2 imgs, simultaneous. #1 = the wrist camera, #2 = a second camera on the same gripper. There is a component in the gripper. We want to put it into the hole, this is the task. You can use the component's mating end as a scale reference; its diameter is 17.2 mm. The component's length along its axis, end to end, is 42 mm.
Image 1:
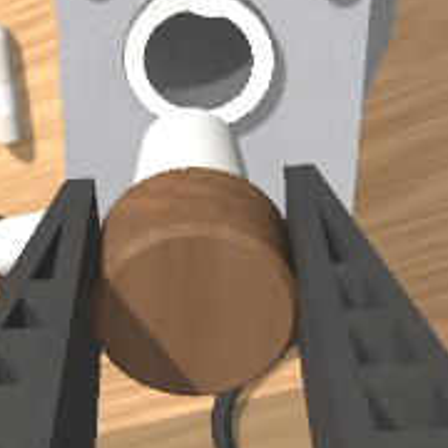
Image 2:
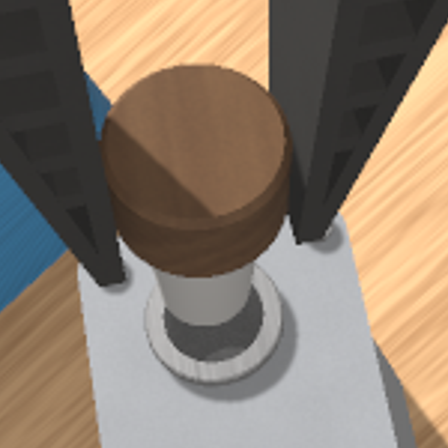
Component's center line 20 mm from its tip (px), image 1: (192, 221)
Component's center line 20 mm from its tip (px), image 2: (201, 223)
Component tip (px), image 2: (205, 284)
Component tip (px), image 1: (190, 152)
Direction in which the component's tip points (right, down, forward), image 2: [0.00, 0.38, 0.92]
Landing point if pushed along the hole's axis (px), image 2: (219, 335)
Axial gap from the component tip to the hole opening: 22.8 mm
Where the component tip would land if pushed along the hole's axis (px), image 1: (200, 85)
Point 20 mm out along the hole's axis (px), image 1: (189, 118)
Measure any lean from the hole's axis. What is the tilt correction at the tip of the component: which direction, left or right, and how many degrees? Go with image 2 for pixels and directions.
Right, 4.9°
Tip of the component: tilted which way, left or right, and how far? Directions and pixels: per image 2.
4.9° to the left
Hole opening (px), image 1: (198, 61)
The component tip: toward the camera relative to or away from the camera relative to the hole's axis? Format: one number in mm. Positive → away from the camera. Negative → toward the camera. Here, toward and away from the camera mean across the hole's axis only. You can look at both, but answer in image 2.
-4.1
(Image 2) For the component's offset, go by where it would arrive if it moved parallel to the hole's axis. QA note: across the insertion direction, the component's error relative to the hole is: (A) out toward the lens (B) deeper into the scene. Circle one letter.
A
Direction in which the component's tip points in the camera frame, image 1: [0.02, -0.49, 0.87]
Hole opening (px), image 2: (213, 314)
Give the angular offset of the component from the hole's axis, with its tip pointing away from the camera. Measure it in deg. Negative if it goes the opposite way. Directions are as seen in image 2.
-1.0
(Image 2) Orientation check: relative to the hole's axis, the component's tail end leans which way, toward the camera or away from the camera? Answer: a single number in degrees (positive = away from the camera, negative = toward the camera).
1.0
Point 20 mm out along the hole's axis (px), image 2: (200, 268)
